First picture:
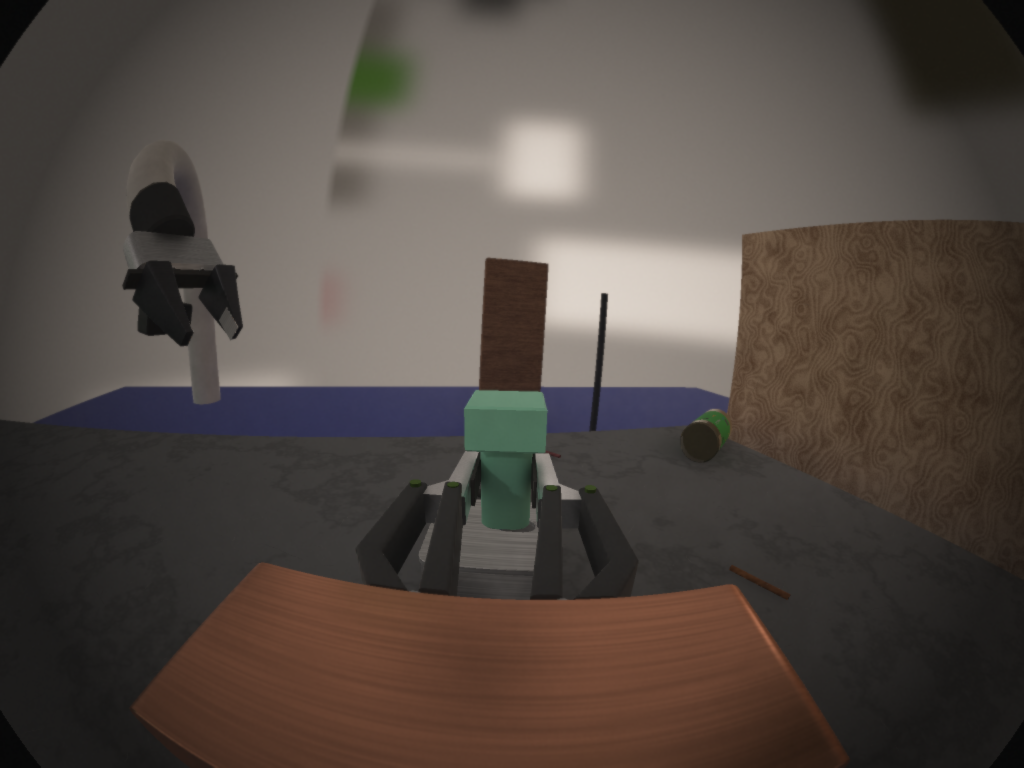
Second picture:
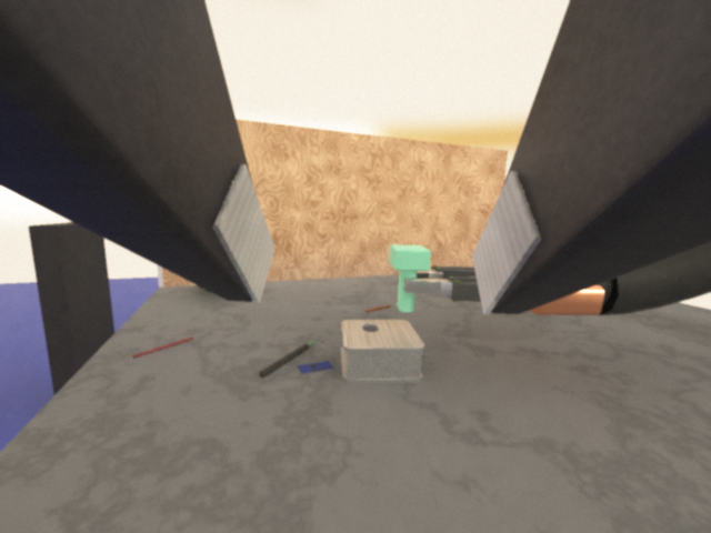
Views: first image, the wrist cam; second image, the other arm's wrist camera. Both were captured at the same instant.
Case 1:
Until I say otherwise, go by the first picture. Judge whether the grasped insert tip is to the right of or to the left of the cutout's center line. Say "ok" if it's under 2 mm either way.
Left
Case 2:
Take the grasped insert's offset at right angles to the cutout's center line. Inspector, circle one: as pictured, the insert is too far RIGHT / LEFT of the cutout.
Left
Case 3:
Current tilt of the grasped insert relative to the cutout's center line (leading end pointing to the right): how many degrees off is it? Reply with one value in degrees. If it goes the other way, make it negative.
2
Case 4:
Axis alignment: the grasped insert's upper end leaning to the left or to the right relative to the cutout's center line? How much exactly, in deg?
Left, 2 deg
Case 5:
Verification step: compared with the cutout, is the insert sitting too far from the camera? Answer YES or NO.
NO
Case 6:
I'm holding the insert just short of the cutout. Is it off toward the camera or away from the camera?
It's off toward the camera.
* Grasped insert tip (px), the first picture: (505, 522)
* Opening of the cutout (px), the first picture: (515, 524)
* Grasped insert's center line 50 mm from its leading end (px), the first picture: (506, 430)
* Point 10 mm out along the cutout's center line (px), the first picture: (516, 510)
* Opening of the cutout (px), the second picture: (370, 327)
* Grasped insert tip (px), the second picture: (405, 308)
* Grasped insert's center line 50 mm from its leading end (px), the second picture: (408, 262)
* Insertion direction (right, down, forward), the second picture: [-0.02, 0.98, 0.17]
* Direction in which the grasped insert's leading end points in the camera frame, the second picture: [-0.03, 0.98, 0.21]
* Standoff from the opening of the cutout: 23.2 mm
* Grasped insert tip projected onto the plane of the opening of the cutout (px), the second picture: (404, 329)
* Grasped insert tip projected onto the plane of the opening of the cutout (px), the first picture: (503, 557)
